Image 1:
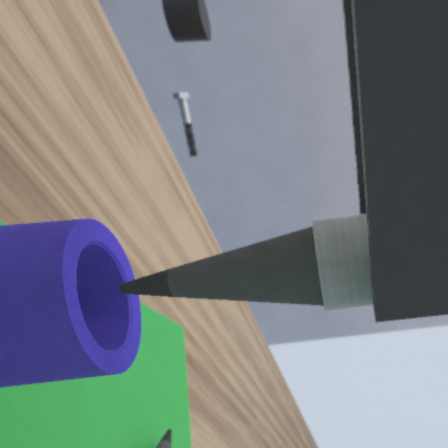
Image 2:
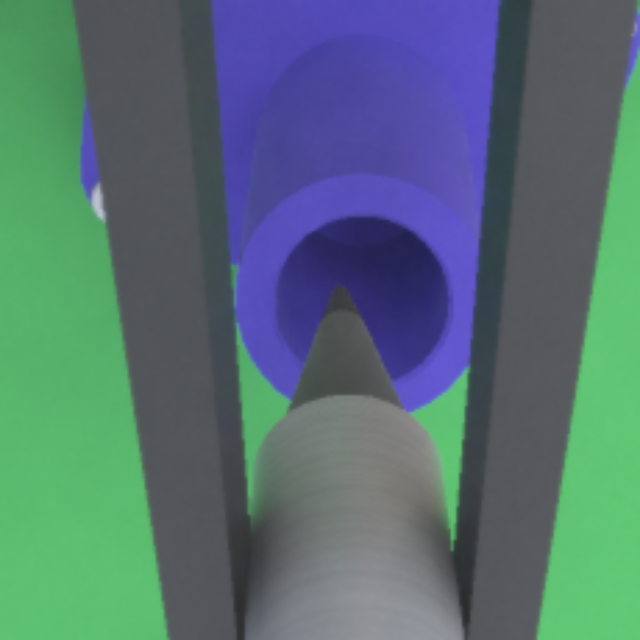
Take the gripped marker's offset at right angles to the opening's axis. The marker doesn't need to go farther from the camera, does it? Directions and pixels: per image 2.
Yes, it does.
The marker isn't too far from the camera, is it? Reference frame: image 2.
No, it isn't.
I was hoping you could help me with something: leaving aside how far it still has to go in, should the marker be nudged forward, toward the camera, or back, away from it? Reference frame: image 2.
back
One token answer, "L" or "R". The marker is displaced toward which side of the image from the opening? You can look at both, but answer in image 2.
L
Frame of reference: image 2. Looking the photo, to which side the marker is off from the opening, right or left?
Left
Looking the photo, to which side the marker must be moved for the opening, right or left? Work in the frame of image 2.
Right
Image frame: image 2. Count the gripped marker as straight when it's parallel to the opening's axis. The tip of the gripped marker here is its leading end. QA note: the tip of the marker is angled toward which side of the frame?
Left
